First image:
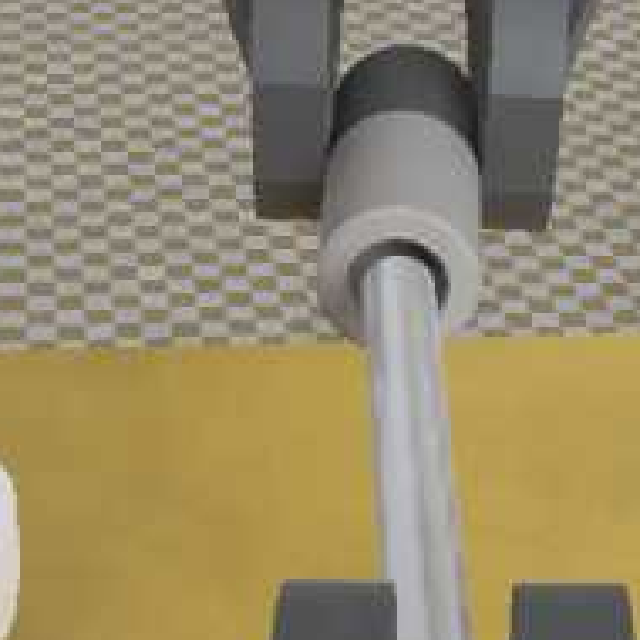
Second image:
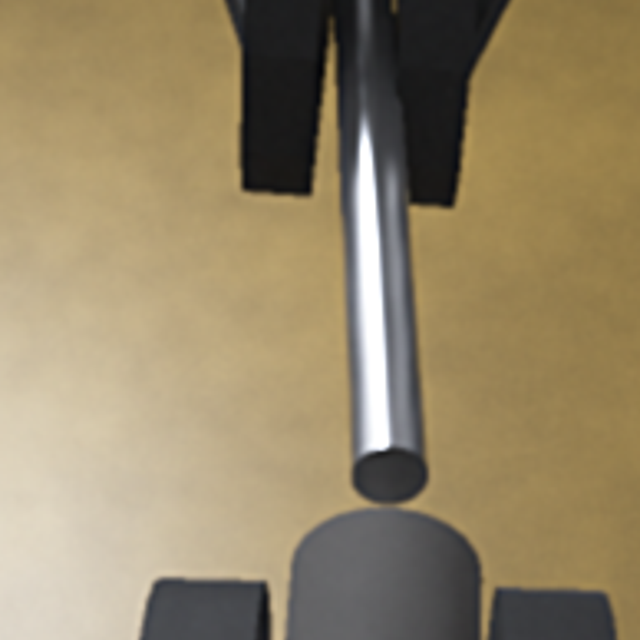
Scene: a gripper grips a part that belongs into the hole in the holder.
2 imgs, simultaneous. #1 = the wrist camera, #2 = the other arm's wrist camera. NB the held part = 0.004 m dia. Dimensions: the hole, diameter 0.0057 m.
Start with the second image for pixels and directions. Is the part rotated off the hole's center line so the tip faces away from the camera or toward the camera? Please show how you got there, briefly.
Tip at [389, 476]
30 mm back along its center line: [371, 140]
If it were straight, that would be at [406, 116]
The difference has a component of 24.7 px away from the camera
At about 13.89 px/mm, that's 24.7 / 13.89 = 1.8 mm
Its tail end leans asin(1.8 / 30) = 3° that way, so its tip points toward the camera
Final answer: Toward
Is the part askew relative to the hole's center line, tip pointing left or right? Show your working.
Tip at [389, 476]
30 mm back along its center line: [371, 140]
If it were straight, that would be at [406, 116]
The difference has a component of 34.8 px left
At about 16.69 px/mm, that's 34.8 / 16.69 = 2.1 mm
Its tail end leans asin(2.1 / 30) = 4° that way, so its tip points right
Final answer: Right
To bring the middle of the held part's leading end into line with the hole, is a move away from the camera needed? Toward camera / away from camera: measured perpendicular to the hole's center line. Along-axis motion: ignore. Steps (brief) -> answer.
The second image: tip at [389, 476], hole at [386, 568]
The first image: tip at [398, 287], hole at [398, 286]
Let g be the gap along the axis, d the offset away from the second image's camera, and s the offset to the right in the second image
s ≈ -0.1 mm
In the second image it looks 4.6 mm out along the axis: 0.74 g - 0.67 d = 4.6
In the first image it looks 0.1 mm out along the axis: 0.47 g + 0.88 d + 0.02 s = 0.1
Solving: g = 4.3 mm, d = -2.2 mm
Final answer: Yes
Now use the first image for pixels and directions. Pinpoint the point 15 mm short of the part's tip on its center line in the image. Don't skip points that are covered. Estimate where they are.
[411, 444]
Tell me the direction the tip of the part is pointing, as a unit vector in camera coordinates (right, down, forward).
[-0.09, -0.66, 0.75]
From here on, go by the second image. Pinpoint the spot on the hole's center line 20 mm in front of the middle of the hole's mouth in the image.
[399, 304]
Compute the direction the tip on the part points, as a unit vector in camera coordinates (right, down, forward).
[0.05, 0.73, -0.68]
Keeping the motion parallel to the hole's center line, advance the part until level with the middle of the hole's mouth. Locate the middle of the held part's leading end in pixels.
[387, 538]
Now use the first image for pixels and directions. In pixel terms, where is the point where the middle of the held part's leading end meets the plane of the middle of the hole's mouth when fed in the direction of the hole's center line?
[399, 251]
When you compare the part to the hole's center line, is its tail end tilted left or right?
Right
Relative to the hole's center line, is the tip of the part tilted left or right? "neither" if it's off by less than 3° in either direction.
Left
